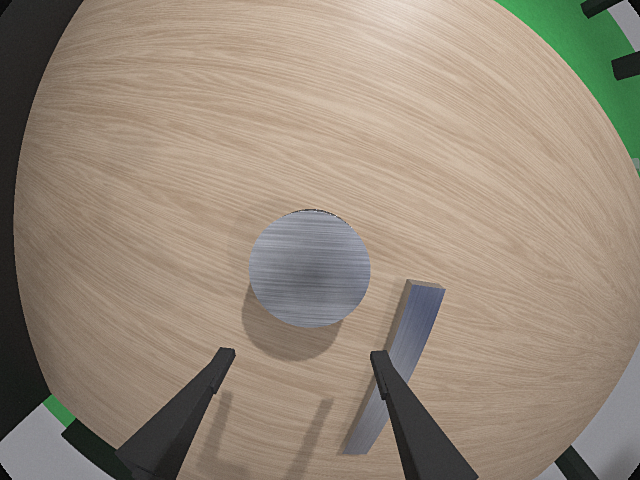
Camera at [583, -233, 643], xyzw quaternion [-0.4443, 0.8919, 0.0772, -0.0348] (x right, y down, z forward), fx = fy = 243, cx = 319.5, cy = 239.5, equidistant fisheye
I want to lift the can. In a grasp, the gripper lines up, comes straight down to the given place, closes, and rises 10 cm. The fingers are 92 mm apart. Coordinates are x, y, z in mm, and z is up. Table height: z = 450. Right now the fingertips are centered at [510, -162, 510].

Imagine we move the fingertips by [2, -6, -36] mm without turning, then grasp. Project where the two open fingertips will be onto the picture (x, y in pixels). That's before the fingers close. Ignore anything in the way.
[252, 321] and [367, 322]

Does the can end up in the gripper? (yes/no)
no

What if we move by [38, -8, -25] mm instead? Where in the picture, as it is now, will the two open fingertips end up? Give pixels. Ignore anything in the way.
[219, 291] and [344, 293]

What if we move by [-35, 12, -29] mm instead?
[264, 366] and [373, 366]

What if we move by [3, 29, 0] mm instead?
[208, 364] and [333, 372]

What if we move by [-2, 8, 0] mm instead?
[230, 358] and [362, 362]

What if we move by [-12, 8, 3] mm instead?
[237, 370] and [369, 373]

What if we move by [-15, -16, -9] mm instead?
[268, 350] and [396, 348]

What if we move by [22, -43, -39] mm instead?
[270, 277] and [390, 275]

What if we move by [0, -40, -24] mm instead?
[283, 309] and [408, 306]
